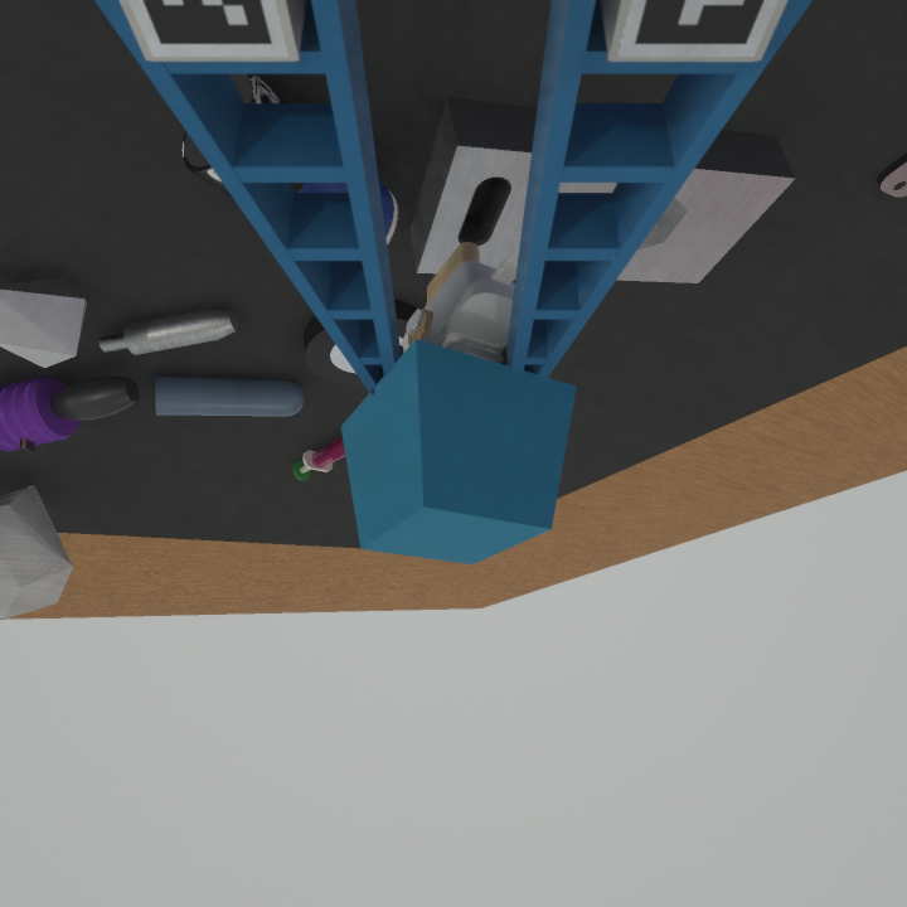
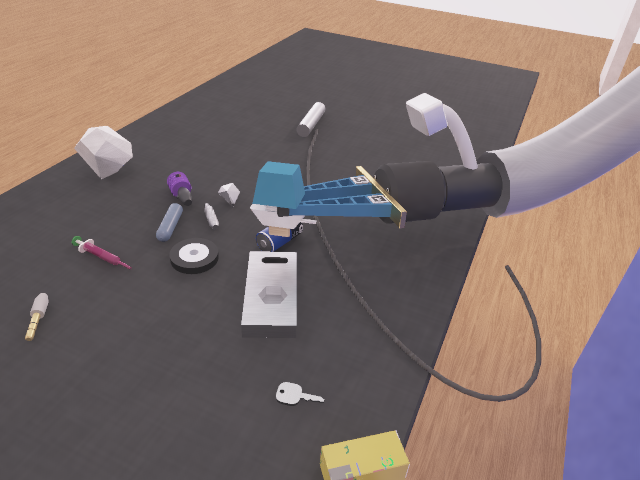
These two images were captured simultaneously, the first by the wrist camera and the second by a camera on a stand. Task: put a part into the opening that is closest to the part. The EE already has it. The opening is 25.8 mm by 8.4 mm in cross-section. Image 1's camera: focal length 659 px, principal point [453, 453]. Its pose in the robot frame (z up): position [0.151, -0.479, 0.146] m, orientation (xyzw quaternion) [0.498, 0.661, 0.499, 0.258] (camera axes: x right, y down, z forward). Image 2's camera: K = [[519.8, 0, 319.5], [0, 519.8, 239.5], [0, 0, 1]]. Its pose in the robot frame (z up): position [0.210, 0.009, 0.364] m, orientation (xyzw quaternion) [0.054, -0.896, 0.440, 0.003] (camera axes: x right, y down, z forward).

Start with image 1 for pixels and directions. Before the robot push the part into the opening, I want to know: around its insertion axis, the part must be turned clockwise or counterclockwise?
Counterclockwise

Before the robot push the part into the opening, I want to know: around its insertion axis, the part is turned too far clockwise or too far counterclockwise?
Too far clockwise

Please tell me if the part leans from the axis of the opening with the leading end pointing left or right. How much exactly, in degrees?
9 degrees right

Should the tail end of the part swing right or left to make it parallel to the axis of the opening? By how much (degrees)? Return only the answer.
9 degrees right

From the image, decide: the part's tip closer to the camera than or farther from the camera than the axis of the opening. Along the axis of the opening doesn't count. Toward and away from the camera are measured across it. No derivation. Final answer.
Closer

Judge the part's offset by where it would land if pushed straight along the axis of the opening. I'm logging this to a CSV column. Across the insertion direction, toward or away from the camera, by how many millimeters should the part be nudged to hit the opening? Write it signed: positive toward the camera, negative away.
-9

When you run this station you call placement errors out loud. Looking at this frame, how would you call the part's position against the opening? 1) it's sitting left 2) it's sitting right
1

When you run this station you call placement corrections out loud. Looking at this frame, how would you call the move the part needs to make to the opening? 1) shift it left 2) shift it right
2

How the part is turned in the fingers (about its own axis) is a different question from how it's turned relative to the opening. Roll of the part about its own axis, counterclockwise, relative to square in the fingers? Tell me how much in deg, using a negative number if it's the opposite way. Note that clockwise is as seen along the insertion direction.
-28

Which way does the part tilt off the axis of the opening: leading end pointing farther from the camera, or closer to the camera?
Farther

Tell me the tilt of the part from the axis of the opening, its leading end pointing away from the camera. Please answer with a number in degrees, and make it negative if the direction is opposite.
4

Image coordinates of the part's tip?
[451, 268]

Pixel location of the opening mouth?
[483, 214]

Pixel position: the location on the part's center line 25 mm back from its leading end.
[451, 350]

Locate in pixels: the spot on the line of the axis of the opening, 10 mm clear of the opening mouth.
[489, 242]

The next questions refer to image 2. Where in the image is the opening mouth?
[274, 260]

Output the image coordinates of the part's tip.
[279, 234]

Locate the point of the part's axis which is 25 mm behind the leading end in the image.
[279, 212]

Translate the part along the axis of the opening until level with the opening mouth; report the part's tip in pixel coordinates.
[279, 251]

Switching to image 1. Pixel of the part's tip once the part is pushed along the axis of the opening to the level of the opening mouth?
[439, 200]

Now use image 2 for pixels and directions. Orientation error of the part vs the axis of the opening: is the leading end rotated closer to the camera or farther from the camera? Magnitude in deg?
9 degrees closer

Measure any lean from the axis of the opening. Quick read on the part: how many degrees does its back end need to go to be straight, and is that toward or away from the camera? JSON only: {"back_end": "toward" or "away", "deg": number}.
{"back_end": "toward", "deg": 9}
